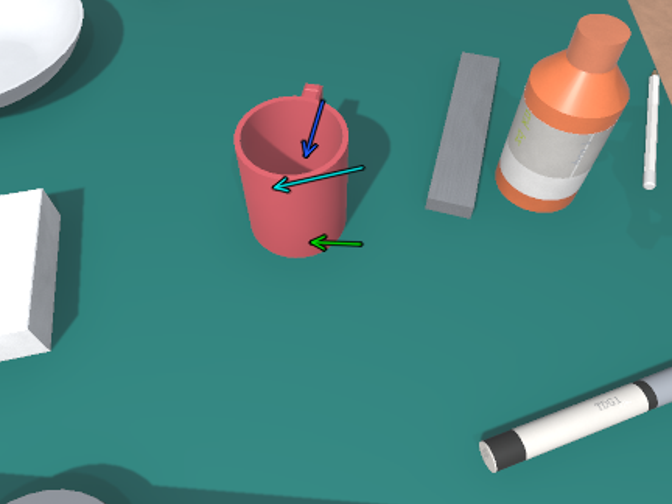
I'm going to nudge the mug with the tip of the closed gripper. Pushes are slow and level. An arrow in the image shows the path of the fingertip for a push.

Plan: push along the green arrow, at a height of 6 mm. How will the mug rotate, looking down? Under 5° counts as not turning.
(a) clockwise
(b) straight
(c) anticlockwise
a
